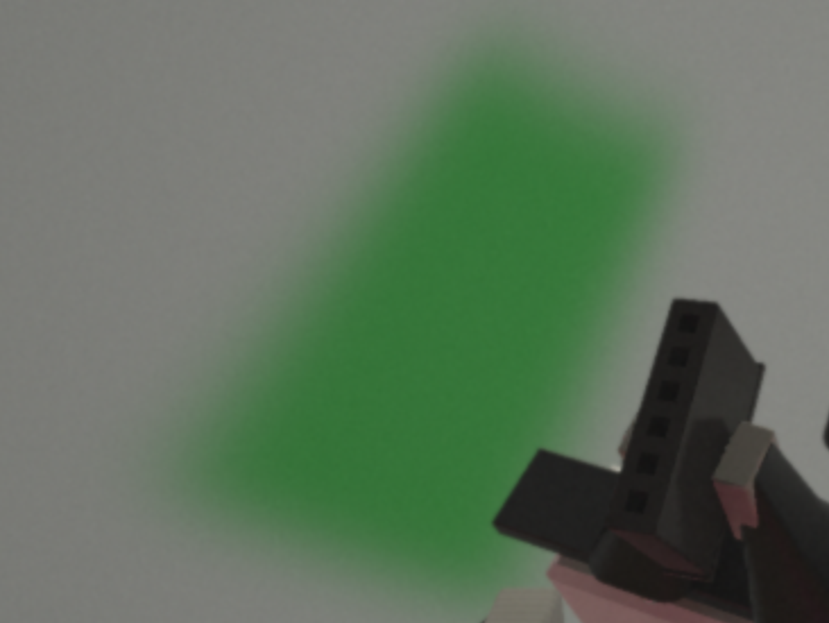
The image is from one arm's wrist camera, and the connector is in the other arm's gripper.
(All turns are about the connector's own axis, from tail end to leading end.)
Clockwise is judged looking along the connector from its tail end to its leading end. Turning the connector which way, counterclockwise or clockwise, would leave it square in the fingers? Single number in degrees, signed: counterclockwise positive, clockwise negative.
7
